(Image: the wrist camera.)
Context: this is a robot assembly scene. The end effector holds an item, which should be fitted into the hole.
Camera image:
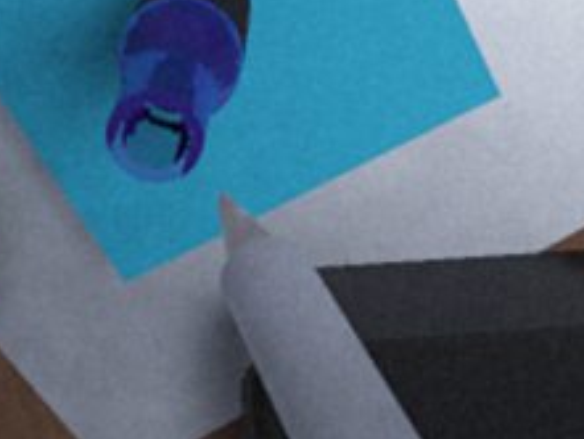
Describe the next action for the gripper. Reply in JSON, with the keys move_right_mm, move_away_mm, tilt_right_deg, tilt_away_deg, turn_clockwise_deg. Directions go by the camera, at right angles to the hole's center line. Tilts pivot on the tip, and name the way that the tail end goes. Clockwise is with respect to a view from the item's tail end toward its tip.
{"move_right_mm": -12.5, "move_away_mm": -3.7, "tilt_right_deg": -17, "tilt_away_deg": 0, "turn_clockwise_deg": 0}
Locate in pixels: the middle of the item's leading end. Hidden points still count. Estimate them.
[223, 198]
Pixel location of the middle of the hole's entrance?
[155, 137]
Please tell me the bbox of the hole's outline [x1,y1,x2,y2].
[121, 105, 188, 168]
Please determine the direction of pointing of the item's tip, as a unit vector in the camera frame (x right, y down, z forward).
[-0.34, -0.48, 0.81]
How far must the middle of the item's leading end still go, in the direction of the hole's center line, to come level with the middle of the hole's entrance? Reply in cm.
1.0 cm
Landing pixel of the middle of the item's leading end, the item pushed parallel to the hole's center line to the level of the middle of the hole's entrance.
[226, 177]
